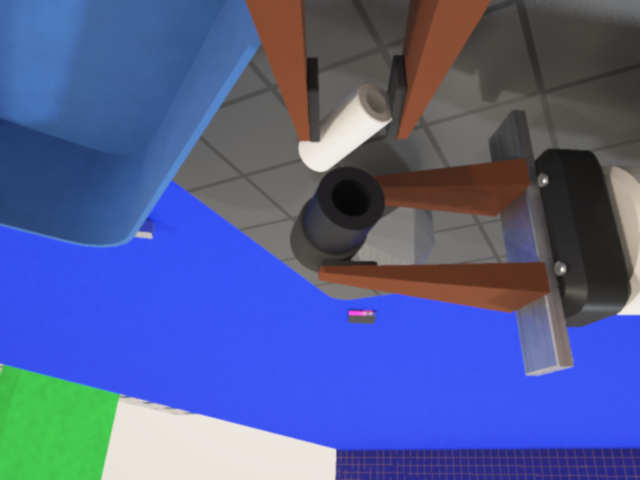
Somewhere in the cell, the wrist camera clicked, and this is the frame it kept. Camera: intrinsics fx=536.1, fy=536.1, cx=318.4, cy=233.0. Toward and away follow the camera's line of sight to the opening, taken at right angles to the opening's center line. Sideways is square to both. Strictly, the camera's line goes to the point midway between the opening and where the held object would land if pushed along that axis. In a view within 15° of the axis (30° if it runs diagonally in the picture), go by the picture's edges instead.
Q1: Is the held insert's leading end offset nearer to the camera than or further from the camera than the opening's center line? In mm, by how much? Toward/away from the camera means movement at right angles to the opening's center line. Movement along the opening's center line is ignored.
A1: nearer, 10.1 mm
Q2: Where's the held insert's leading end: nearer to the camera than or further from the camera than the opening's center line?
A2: nearer
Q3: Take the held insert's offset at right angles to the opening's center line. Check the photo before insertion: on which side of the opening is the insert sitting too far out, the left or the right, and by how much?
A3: The left, 14.9 mm
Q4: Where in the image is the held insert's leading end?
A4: (316, 153)
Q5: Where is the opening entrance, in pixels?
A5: (351, 197)
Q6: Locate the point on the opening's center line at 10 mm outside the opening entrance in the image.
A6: (361, 183)
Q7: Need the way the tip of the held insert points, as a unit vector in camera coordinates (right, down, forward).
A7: [-0.52, 0.32, 0.79]
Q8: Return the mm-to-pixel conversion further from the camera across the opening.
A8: 2.8
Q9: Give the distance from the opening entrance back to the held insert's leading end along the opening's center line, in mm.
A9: 27.9 mm
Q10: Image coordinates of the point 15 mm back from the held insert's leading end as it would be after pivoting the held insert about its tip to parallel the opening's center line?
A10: (330, 120)
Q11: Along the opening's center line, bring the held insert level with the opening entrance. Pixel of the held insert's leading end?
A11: (295, 199)
